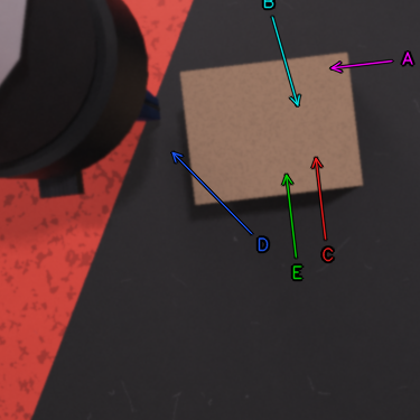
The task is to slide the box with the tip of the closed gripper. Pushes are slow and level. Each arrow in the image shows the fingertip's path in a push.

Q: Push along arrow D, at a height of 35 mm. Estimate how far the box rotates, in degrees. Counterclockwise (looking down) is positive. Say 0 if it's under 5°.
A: -32
